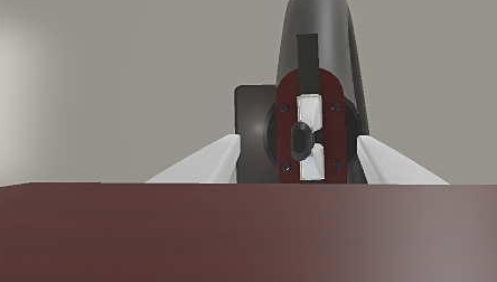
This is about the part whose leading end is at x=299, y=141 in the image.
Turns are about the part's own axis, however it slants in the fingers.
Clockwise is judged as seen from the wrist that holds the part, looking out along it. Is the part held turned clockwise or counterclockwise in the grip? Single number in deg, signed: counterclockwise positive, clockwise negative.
5
